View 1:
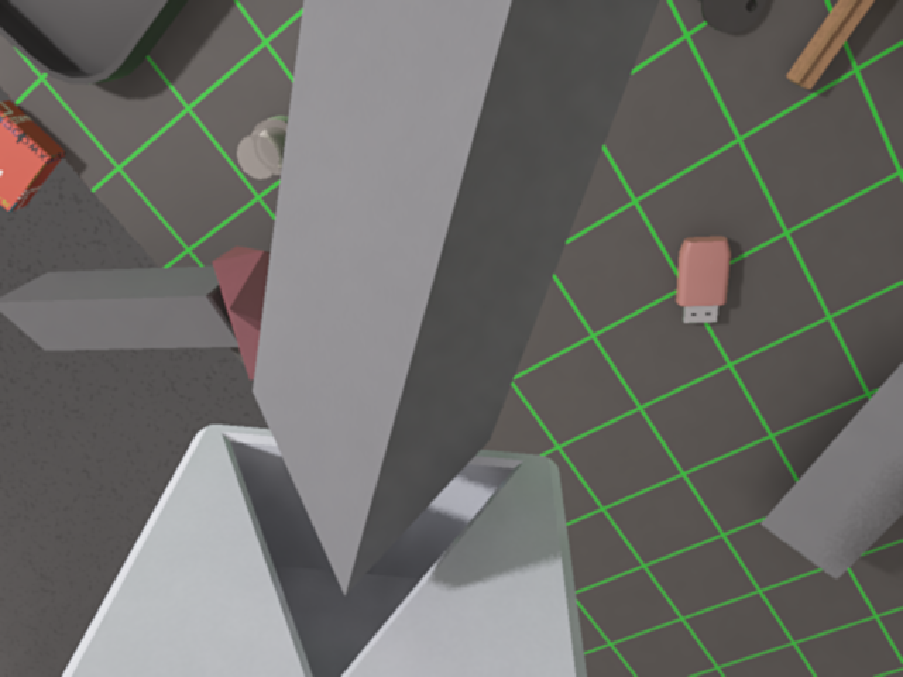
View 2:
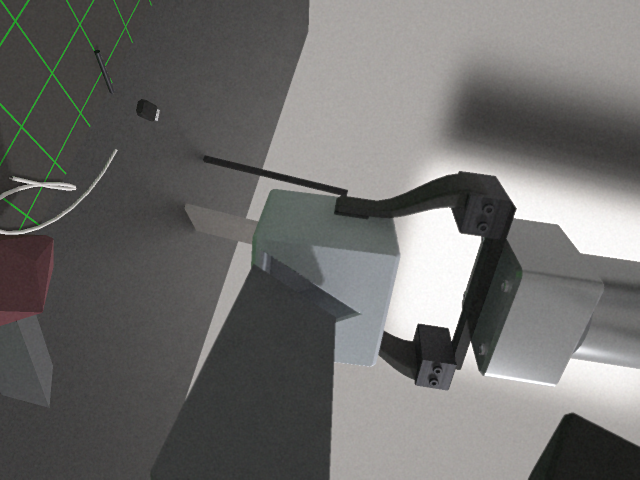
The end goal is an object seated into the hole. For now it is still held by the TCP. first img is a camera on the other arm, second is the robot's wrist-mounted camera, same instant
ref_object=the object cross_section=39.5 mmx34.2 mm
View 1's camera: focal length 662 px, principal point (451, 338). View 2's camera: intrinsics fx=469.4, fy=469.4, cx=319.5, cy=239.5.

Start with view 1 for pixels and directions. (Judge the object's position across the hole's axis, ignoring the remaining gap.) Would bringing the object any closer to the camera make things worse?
No
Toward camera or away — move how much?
5 mm toward the camera.
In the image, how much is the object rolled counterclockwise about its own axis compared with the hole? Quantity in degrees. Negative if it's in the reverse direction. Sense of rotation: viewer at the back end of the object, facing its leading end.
2
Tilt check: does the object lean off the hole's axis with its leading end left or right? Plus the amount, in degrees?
Left, 10 deg
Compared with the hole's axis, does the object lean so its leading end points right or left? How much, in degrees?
Left, 10 deg
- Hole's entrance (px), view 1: (359, 512)
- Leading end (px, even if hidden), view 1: (364, 470)
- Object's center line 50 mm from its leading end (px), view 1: (449, 147)
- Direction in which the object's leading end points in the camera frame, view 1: [-0.26, 0.82, 0.51]
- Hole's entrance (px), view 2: (292, 305)
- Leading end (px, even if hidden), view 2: (280, 310)
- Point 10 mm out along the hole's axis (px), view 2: (289, 320)
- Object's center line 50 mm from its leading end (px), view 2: (258, 386)
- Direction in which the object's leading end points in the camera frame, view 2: [0.05, -0.32, 0.95]
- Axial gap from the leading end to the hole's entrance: 4 mm
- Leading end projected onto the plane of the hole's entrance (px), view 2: (281, 304)
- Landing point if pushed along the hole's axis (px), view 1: (364, 490)
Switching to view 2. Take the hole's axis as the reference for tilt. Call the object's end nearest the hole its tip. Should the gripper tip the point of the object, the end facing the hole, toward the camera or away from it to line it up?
Toward the camera
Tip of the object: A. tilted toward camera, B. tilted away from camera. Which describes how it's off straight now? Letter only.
B
